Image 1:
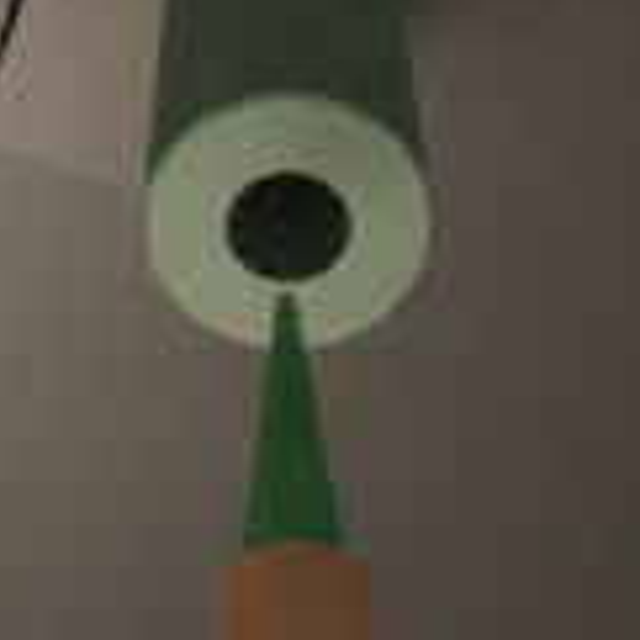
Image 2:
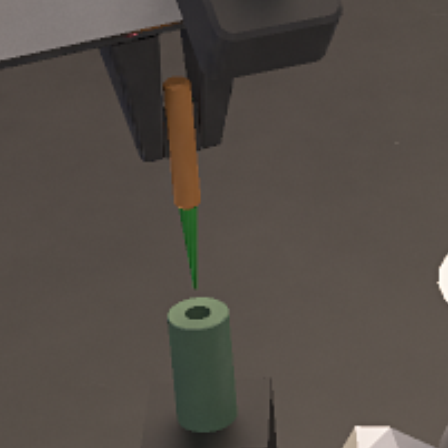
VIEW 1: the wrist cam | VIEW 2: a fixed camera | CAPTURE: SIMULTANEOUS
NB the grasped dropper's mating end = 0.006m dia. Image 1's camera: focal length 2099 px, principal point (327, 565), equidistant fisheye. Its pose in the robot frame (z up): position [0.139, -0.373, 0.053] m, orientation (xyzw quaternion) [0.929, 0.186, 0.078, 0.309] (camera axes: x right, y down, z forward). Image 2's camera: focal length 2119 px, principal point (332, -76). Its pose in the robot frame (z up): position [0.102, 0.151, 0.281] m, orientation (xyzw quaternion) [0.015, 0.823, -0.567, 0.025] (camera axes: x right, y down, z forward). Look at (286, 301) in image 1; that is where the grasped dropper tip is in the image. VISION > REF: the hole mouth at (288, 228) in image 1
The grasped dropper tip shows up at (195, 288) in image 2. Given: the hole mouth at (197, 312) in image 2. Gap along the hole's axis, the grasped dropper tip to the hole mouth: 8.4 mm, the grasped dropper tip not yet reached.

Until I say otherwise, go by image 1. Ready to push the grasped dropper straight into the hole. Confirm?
Yes. It's lined up and straight, so push it straight in.
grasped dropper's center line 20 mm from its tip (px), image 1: (291, 481)
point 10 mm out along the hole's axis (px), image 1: (290, 302)
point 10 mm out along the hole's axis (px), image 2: (195, 285)
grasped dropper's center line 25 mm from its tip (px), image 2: (189, 219)
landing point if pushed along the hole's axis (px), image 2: (197, 311)
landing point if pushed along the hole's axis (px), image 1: (284, 239)
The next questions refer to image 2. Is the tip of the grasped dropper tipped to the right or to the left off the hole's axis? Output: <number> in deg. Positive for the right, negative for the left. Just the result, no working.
0
